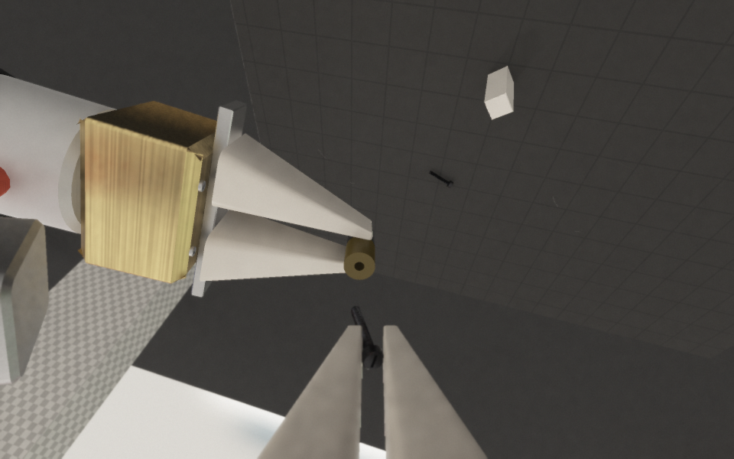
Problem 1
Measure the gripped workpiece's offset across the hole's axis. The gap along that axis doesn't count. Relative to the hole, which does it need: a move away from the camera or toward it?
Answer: away
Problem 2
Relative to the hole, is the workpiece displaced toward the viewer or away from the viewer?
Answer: Toward the viewer
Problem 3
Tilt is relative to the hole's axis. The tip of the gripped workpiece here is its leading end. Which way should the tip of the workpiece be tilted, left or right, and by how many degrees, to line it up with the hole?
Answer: Right, 15.2 degrees
